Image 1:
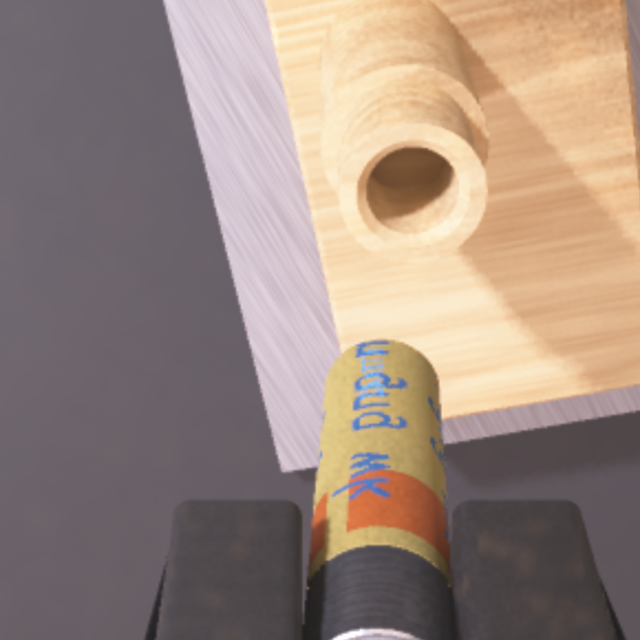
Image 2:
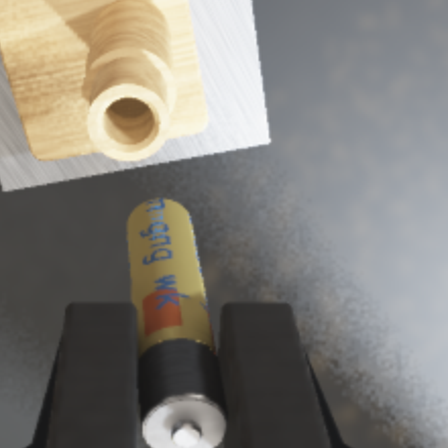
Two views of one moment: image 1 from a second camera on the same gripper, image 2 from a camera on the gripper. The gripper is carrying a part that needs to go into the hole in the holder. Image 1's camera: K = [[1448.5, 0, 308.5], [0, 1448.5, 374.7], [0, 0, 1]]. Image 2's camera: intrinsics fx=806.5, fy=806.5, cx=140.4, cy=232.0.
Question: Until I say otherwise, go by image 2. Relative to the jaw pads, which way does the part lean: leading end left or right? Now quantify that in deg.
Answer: left, 3°
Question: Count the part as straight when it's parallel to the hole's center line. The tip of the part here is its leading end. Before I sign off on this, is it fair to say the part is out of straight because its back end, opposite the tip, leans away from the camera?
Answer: Yes
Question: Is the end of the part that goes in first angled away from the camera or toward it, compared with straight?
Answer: toward
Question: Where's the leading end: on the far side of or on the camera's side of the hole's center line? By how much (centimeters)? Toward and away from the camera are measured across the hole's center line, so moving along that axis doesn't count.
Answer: camera's side, 0.2 cm
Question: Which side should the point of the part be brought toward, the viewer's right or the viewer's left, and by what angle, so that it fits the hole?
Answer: The viewer's right, 3°
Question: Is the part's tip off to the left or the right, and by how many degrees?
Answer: The left, 3°
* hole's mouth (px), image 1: [413, 194]
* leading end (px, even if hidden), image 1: [382, 389]
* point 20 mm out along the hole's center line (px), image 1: [424, 263]
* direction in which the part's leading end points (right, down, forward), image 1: [0.05, -0.44, 0.89]
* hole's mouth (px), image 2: [128, 123]
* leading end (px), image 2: [159, 225]
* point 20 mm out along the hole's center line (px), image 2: [127, 167]
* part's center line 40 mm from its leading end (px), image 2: [182, 404]
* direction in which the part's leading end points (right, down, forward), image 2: [-0.05, -0.55, 0.83]
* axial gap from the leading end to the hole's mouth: 4.4 cm
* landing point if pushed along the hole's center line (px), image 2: [154, 115]
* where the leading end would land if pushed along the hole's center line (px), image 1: [365, 209]
